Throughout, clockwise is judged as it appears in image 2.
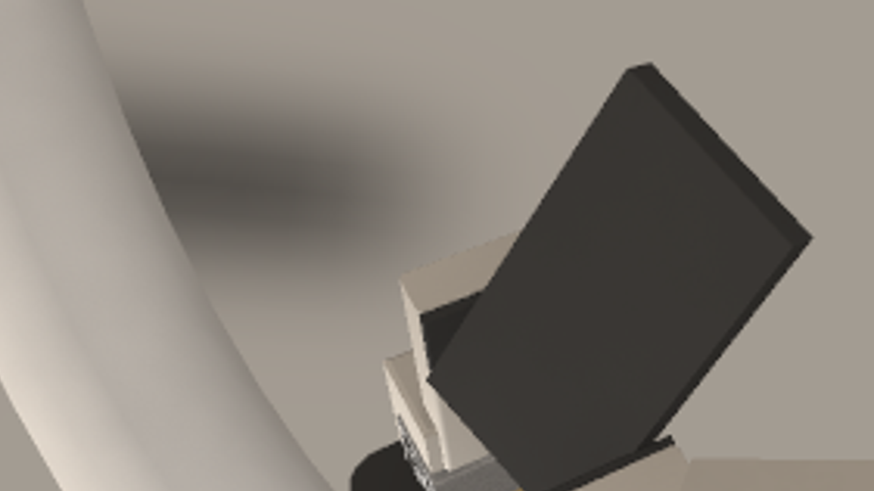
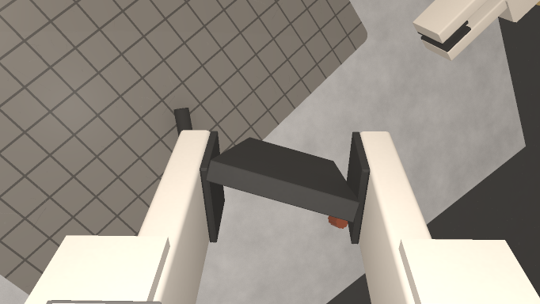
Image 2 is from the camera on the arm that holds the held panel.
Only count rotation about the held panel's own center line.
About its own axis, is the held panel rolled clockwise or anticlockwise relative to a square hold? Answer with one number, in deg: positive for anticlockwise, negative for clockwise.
-15.3

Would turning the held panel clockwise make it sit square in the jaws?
No

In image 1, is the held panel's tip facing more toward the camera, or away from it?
Toward
